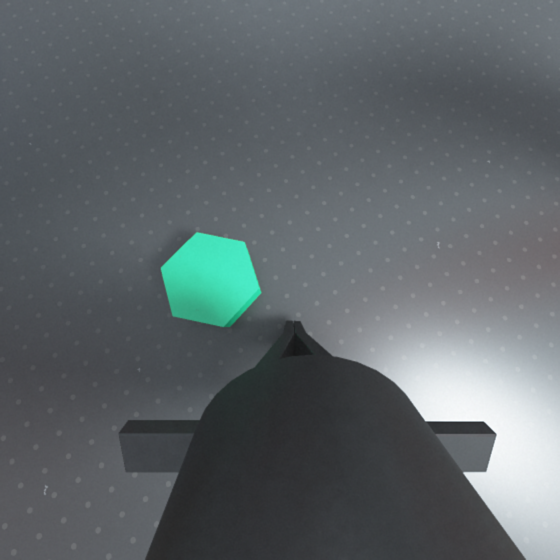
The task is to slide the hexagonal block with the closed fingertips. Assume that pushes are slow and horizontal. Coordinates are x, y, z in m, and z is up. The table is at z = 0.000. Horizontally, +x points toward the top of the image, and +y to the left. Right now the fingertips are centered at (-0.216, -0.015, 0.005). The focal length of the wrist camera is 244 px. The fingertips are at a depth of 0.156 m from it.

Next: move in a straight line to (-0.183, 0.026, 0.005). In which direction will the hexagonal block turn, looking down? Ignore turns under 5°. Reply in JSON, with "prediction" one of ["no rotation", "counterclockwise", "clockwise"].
{"prediction": "counterclockwise"}

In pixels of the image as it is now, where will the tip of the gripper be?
(231, 281)

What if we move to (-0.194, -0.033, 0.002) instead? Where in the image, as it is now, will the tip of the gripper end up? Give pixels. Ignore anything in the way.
(320, 298)
